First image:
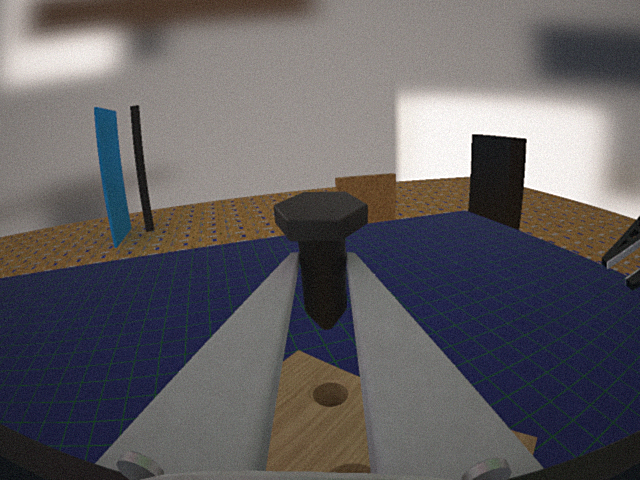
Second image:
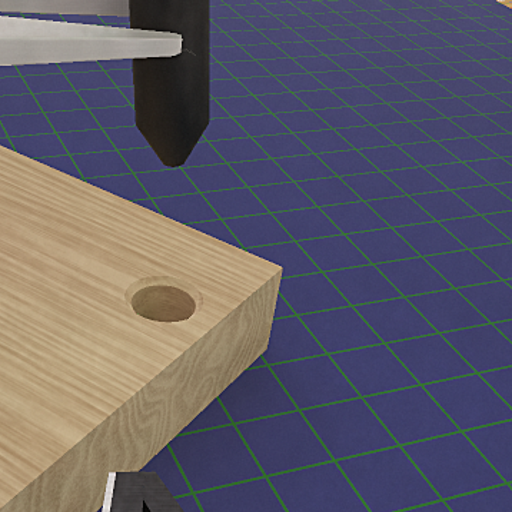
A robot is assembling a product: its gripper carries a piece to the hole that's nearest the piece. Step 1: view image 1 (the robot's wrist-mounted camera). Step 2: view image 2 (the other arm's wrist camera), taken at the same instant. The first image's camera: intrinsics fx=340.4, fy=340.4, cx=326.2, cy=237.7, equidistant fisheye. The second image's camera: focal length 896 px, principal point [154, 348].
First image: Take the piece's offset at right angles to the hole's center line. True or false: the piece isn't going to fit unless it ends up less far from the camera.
False

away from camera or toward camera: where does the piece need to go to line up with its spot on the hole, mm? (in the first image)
away from camera, 1.0 mm

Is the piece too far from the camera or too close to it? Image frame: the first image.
Too close to the camera, by 1.0 mm.

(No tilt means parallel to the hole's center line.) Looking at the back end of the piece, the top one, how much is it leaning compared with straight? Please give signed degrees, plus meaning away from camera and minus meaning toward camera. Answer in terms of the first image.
-7°
